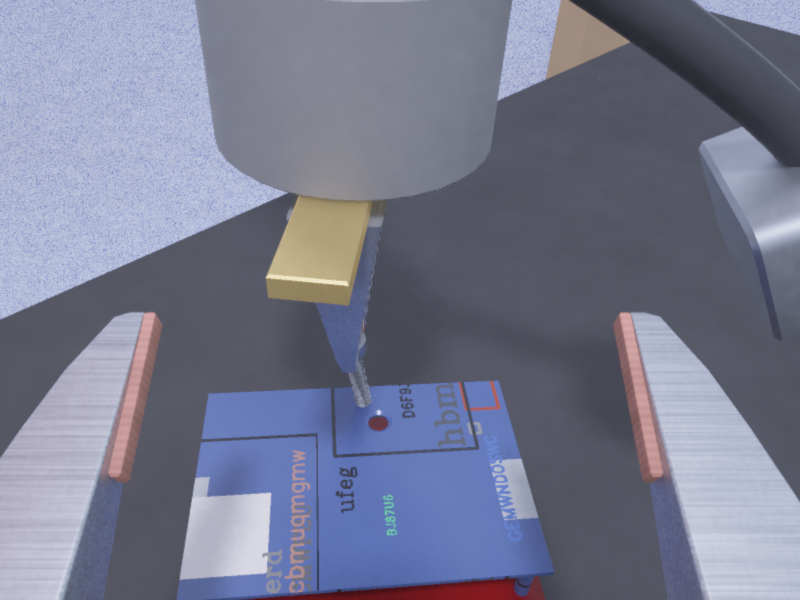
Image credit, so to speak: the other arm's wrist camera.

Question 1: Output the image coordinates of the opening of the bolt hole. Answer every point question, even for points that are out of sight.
(378, 421)
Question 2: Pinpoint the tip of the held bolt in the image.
(363, 401)
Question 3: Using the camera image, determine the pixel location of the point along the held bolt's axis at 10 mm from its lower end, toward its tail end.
(359, 384)
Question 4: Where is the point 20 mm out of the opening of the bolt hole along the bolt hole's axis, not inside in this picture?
(379, 384)
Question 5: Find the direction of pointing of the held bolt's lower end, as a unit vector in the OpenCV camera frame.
[0.11, 0.72, 0.68]
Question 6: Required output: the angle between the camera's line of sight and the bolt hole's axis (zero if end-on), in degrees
39.2
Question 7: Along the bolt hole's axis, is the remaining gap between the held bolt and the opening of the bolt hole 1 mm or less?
yes
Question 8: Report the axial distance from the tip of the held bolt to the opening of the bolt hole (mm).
1
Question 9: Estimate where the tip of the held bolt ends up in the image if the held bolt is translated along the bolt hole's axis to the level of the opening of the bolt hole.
(363, 402)
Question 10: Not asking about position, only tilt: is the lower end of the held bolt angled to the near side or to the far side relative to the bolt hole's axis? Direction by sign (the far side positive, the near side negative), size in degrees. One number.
+3.5
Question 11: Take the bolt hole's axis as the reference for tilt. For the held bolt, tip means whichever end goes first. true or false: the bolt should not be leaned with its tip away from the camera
true
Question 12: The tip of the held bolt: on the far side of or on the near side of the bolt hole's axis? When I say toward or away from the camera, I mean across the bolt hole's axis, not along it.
far side
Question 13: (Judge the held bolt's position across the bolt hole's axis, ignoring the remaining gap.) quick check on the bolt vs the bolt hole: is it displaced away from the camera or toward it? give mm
away from the camera, 9 mm
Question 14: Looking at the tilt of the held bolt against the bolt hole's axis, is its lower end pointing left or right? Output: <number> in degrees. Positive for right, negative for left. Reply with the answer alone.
+9.0
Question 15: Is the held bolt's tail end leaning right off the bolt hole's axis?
no
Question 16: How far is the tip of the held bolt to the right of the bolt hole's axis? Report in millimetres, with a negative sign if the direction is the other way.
-6
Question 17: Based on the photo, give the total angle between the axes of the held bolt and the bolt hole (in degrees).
9.6
